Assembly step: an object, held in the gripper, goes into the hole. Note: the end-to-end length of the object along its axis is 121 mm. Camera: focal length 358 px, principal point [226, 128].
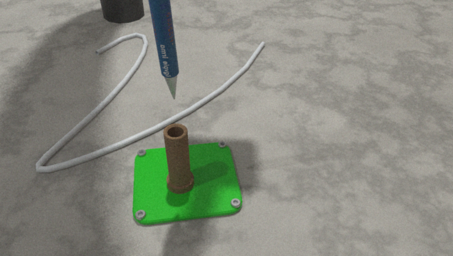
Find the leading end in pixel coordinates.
[174, 98]
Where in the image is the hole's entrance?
[175, 130]
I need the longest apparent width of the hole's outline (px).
16 px
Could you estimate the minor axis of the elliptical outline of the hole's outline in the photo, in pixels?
11 px
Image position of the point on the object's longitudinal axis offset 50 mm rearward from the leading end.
[161, 17]
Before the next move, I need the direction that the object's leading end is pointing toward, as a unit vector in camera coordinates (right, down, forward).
[0.00, 0.65, 0.76]
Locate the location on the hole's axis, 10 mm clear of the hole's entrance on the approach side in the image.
[174, 118]
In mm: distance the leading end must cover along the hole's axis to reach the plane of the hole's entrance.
27.3 mm
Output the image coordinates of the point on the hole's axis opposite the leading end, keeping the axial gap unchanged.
[171, 93]
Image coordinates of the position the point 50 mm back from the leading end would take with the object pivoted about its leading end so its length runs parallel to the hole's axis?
[165, 9]
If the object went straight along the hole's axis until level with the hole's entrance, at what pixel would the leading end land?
[177, 136]
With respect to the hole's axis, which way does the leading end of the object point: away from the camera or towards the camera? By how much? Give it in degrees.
Away, 8.6°
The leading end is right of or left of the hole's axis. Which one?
Right
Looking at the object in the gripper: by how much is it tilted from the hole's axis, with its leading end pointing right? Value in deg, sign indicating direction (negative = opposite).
2.3
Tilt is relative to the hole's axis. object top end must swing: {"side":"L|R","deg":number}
{"side":"R","deg":2.3}
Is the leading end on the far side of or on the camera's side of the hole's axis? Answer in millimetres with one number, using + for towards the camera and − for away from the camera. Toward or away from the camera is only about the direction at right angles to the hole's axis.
5.0
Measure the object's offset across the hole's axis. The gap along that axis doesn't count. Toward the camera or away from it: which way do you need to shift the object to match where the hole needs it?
Away
